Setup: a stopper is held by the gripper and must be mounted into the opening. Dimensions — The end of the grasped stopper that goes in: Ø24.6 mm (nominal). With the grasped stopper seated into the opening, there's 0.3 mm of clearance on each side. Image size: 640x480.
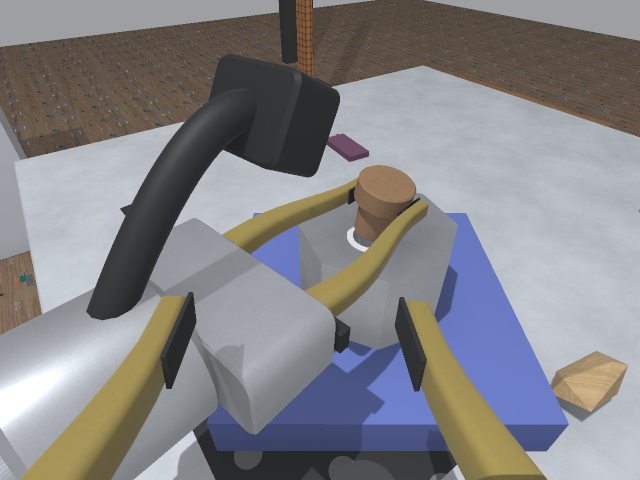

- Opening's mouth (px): (372, 235)
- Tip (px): (371, 228)
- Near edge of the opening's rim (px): (370, 248)
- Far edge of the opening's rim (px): (373, 224)
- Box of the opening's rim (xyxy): [352, 224, 391, 248]
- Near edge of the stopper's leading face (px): (369, 240)
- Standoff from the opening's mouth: 3.7 mm
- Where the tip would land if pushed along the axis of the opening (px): (370, 233)
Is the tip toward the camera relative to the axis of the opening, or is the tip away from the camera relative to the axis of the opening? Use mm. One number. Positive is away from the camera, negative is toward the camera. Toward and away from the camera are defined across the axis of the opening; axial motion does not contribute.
2.3
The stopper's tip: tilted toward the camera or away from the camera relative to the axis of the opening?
Away
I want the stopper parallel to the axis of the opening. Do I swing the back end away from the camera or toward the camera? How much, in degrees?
Away, 4°
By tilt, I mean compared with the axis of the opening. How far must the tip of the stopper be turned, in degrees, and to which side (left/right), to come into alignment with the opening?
10 degrees, right
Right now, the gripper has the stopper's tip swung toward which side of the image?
Left
